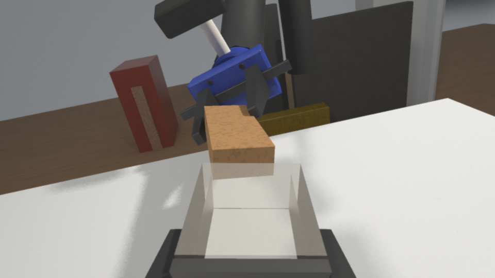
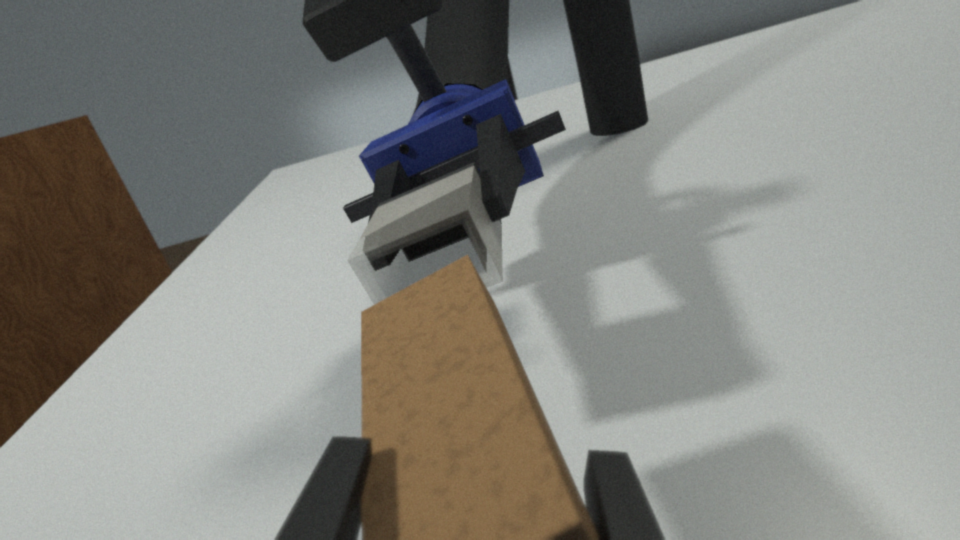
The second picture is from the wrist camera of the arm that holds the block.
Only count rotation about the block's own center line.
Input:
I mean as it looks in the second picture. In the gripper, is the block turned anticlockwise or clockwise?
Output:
anticlockwise
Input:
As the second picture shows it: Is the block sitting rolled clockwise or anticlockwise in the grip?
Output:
anticlockwise
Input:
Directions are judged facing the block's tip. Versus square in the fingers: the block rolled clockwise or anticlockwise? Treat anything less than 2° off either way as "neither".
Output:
clockwise
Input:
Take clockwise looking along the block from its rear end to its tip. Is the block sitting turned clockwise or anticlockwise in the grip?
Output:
anticlockwise
